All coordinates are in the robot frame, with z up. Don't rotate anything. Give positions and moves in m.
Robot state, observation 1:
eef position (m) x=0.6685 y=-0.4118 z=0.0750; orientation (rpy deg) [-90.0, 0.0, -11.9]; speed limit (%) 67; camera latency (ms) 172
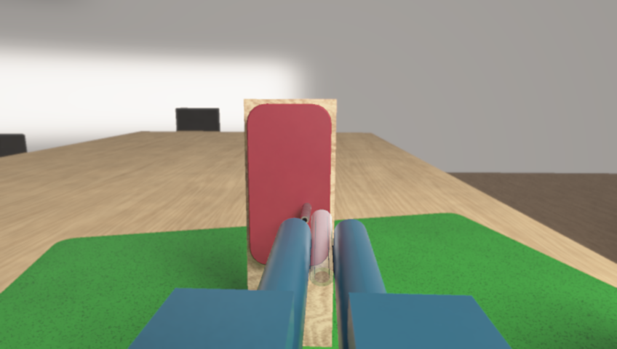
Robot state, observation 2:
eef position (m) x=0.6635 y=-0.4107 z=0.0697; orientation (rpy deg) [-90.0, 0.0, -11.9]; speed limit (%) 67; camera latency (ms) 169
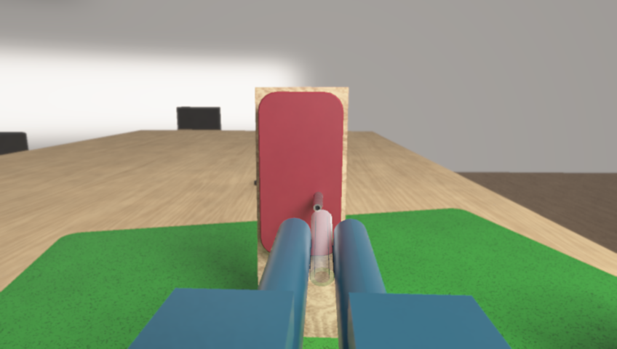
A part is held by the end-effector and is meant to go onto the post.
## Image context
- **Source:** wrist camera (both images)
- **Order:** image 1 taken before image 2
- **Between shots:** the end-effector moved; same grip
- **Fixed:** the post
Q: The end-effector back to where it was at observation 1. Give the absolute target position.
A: x=0.6685 y=-0.4118 z=0.0750
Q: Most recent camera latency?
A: 169 ms
